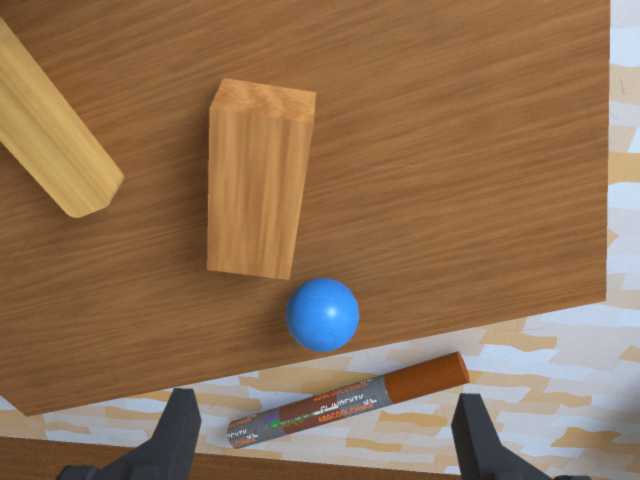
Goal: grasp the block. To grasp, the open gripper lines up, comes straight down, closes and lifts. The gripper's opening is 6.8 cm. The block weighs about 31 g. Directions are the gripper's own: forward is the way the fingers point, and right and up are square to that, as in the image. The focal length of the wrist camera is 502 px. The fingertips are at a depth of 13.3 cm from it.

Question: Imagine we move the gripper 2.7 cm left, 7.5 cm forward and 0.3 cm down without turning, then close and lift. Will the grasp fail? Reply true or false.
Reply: false

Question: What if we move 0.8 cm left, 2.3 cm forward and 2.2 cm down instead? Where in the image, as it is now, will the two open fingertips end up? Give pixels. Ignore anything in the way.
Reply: (200, 382) and (407, 385)

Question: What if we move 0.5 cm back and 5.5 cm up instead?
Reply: (148, 258) and (509, 263)

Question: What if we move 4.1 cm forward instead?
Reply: (224, 296) and (431, 299)

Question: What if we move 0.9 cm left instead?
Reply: (165, 404) and (422, 409)

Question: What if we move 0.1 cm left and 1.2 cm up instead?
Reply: (186, 377) and (458, 382)

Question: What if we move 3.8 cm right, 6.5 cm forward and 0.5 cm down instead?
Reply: (338, 260) and (522, 262)

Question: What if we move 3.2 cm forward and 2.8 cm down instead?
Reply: (229, 370) and (424, 373)
